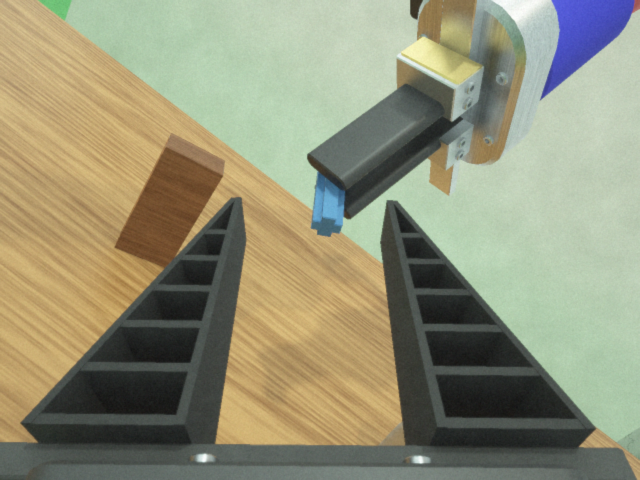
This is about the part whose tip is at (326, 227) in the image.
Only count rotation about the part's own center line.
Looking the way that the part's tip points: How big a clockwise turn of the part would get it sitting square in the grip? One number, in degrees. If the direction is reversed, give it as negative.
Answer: +19

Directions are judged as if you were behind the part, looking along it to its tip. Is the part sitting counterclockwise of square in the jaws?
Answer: yes

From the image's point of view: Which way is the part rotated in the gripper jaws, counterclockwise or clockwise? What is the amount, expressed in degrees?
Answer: clockwise, 19 degrees
